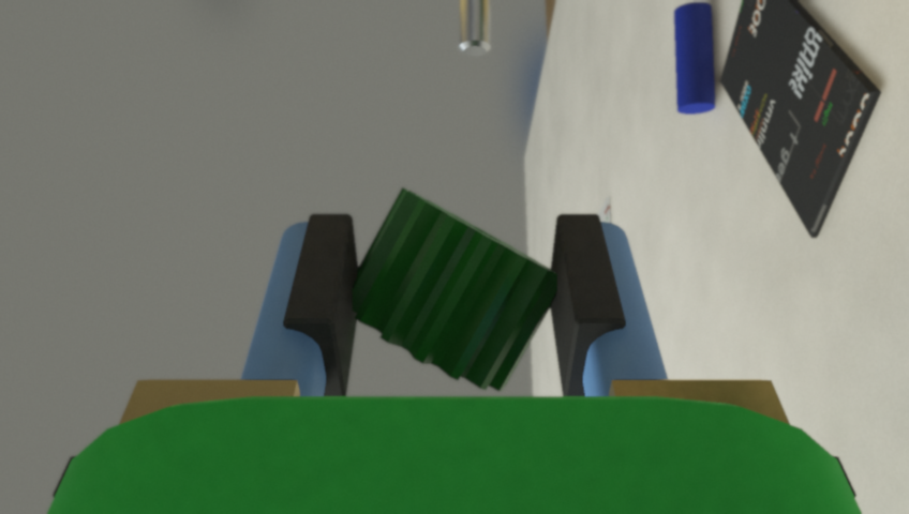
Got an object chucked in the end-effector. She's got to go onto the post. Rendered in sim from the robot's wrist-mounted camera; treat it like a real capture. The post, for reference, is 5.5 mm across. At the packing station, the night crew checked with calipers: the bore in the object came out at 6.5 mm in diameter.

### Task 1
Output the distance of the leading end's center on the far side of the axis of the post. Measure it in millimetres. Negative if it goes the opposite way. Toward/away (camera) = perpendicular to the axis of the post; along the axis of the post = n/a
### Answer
-0.1
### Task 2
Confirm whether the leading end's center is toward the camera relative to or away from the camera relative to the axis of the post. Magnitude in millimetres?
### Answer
toward, 0.1 mm
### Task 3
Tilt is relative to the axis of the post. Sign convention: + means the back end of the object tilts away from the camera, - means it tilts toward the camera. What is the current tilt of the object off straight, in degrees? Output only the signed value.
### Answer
+12
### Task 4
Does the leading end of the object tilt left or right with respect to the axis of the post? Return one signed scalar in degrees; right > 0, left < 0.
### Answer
+30
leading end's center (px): x=484, y=232
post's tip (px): x=474, y=51
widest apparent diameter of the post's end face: 23 px
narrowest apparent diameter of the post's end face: 10 px
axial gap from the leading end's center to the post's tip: 32.2 mm
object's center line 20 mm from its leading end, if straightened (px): x=485, y=353
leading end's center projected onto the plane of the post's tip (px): x=483, y=51
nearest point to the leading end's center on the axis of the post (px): x=475, y=233
